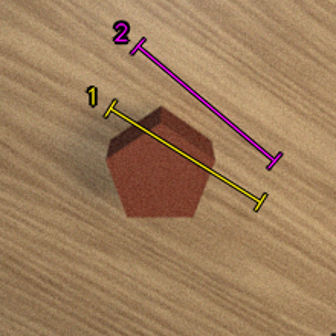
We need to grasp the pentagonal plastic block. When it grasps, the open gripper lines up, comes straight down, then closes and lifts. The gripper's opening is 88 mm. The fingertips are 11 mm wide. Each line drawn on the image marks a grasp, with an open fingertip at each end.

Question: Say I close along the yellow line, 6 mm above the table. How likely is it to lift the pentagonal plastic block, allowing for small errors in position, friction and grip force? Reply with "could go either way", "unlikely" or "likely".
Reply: likely
